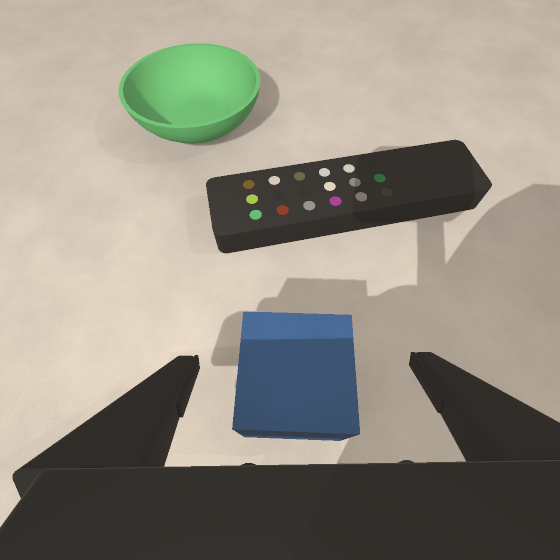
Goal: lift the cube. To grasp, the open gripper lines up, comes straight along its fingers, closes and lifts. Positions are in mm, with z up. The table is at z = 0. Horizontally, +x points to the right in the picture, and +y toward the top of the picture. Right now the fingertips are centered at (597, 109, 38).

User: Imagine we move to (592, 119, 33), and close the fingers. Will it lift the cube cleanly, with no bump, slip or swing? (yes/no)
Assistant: yes

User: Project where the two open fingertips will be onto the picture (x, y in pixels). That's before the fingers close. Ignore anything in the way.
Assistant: (193, 342) and (390, 339)

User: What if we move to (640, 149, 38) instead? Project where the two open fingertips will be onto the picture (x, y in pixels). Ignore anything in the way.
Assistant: (304, 275) and (488, 272)

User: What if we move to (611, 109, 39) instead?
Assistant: (234, 360) and (446, 357)

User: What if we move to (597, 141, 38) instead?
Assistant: (207, 290) and (396, 287)
